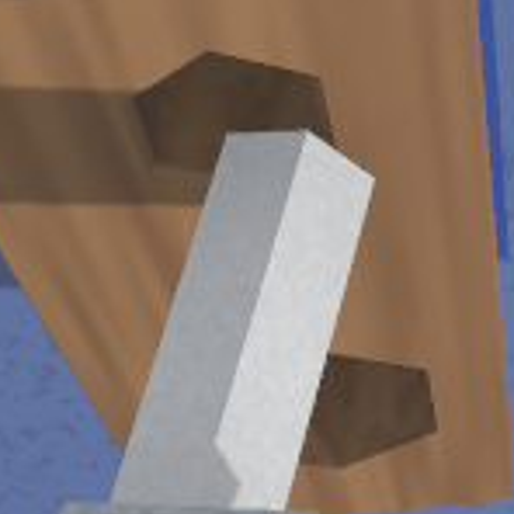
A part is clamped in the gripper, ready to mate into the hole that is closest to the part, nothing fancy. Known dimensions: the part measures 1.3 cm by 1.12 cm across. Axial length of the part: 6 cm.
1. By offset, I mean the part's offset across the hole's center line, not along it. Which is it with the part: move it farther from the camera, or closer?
Move it closer to the camera, 3 mm.
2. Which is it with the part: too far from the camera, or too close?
Too far from the camera, 3 mm.
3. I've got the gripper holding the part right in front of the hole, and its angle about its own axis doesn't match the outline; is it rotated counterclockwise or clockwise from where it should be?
It's rotated 18° clockwise from where it should be.
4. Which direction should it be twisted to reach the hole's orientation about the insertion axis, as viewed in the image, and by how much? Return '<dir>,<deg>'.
counterclockwise,18
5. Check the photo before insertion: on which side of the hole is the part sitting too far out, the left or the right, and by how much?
The right, 5 mm
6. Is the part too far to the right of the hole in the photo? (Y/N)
Y
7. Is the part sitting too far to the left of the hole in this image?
No
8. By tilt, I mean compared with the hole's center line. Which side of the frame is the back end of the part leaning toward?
Left
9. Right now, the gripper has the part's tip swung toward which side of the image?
Right
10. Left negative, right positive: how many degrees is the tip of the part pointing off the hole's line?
16°
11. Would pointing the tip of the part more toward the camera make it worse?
Yes
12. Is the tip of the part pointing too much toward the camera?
Yes
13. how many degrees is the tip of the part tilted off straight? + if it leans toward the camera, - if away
+3°
